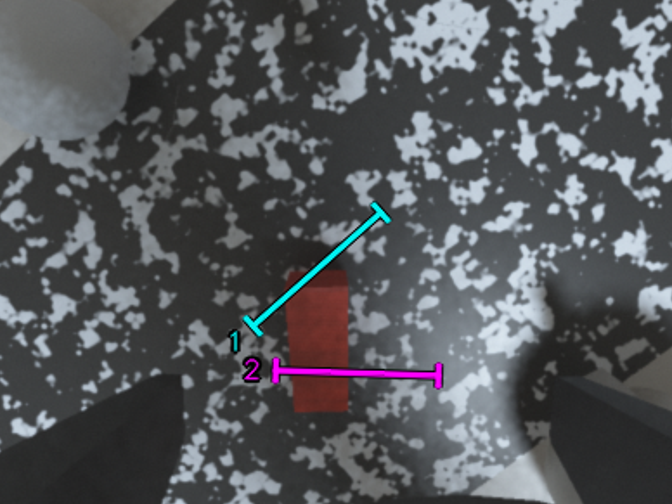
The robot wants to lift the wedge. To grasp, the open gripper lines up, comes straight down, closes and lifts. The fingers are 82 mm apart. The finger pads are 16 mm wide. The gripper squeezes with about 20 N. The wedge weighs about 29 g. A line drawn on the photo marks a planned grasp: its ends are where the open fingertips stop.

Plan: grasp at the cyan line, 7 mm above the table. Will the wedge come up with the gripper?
No.
